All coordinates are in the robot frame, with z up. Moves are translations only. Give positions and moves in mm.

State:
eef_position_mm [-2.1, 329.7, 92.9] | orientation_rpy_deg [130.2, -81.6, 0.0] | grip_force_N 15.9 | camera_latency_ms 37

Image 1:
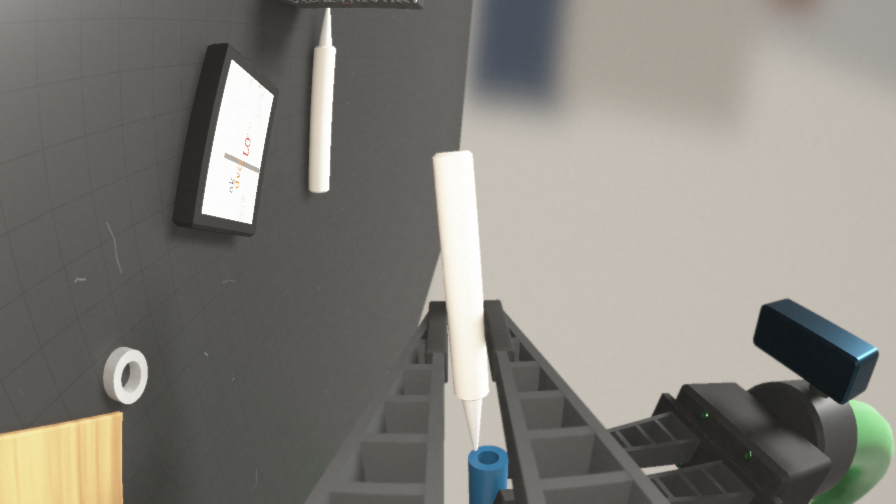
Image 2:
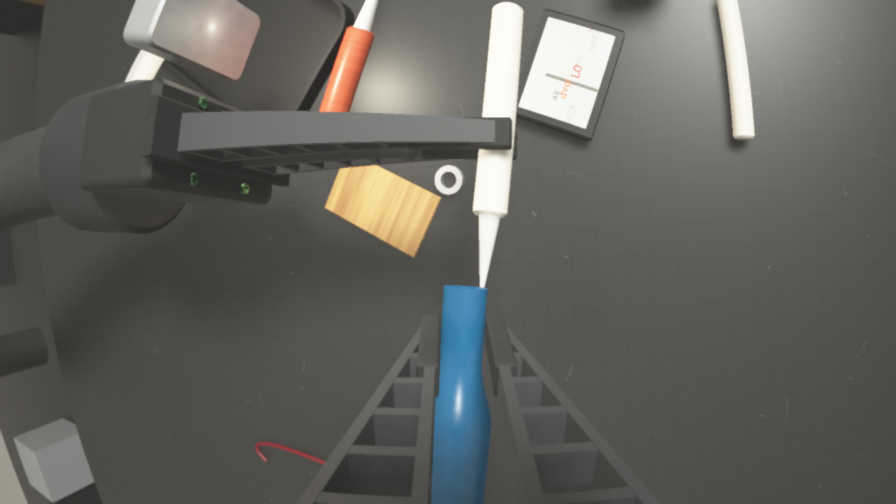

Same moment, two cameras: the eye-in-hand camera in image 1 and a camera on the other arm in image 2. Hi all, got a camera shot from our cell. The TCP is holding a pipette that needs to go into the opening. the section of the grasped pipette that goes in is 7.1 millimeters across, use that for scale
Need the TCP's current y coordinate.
329.7 mm
